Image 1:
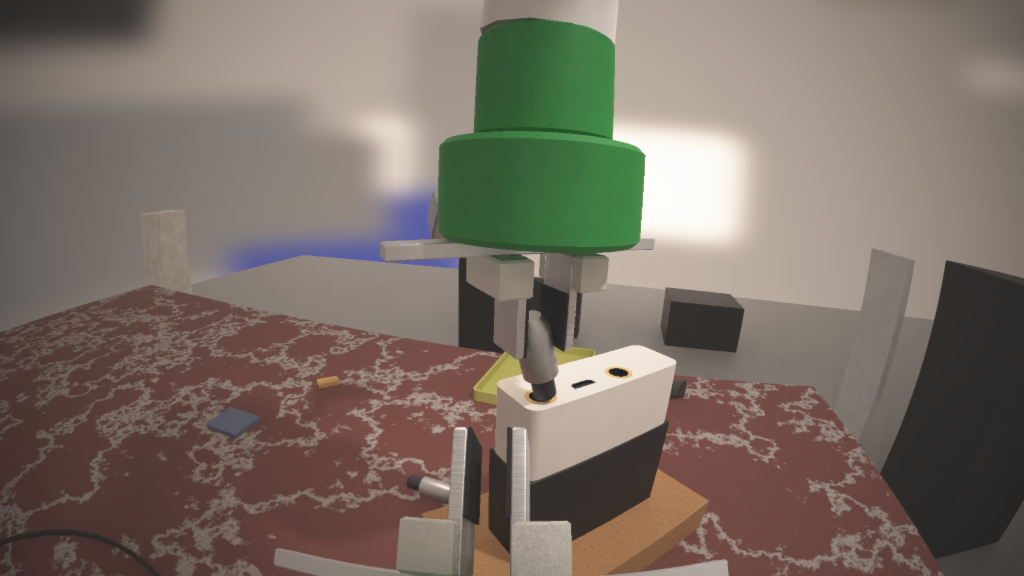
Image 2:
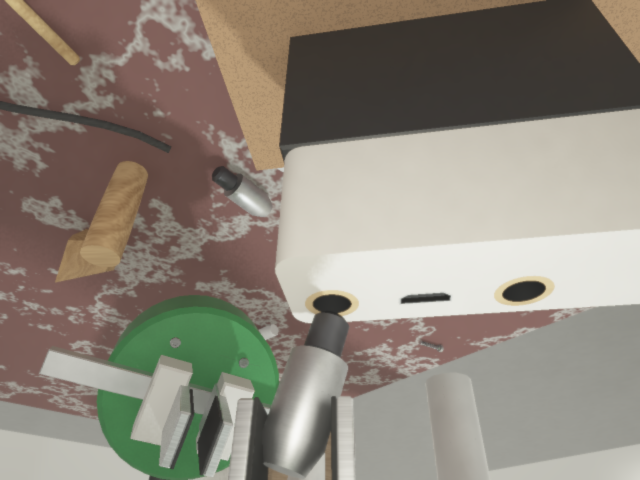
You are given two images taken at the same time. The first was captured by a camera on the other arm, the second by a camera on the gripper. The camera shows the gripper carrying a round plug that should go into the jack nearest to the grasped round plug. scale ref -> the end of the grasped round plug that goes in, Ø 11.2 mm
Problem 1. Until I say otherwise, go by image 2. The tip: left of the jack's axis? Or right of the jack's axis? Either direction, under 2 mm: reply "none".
none
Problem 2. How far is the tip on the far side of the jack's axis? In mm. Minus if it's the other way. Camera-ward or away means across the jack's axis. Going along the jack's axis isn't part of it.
4.3
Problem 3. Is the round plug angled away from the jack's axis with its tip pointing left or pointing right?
Right
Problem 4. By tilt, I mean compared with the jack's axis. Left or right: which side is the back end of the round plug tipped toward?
Left
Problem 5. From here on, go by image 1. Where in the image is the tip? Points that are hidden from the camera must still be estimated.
(545, 396)
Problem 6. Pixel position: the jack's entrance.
(540, 396)
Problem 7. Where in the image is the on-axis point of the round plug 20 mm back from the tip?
(538, 362)
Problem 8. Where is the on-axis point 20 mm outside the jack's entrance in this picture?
(543, 359)
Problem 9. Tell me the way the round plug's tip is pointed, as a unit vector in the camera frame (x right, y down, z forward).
[0.21, 0.91, 0.37]
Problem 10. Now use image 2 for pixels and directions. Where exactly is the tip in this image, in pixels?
(332, 317)
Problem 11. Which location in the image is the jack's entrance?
(332, 304)
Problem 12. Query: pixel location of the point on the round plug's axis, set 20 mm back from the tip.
(313, 379)
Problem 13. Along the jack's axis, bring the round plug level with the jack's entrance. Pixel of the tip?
(332, 311)
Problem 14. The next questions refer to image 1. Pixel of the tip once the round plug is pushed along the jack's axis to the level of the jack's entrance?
(545, 400)
